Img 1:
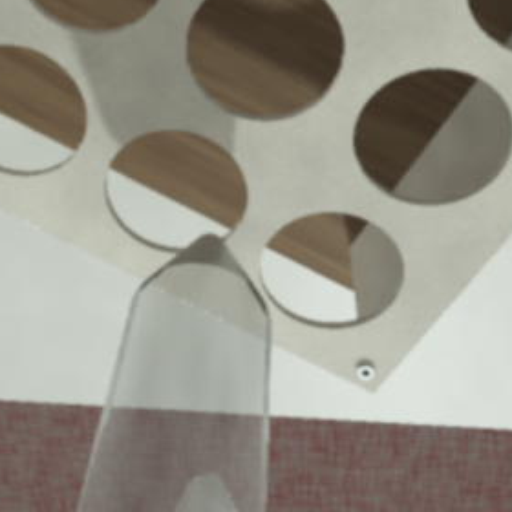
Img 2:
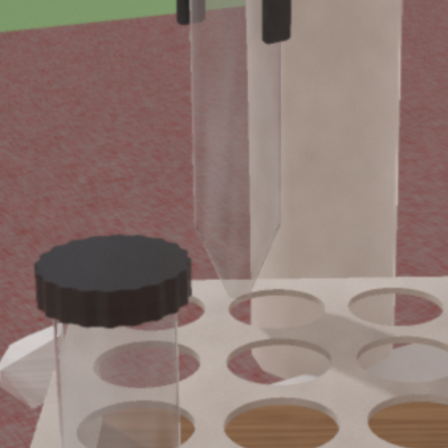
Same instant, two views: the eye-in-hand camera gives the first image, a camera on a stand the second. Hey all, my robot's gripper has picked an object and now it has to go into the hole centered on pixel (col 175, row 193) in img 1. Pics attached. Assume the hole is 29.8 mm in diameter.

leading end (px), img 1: [210, 246]
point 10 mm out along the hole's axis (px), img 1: [169, 221]
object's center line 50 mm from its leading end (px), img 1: [183, 433]
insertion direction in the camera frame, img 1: [0.14, -0.42, 0.90]
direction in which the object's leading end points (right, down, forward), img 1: [0.14, -0.42, 0.90]
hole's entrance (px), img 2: [277, 308]
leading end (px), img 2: [238, 294]
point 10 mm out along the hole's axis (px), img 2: [277, 277]
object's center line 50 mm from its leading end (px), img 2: [237, 140]
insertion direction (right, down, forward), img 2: [-0.02, 0.95, 0.31]
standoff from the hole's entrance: 2 mm
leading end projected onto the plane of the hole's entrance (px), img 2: [238, 300]
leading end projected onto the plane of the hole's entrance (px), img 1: [210, 241]
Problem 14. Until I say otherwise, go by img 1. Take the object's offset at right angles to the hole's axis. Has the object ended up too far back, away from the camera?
Yes
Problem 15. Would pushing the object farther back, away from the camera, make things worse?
Yes
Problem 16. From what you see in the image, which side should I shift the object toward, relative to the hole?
The left
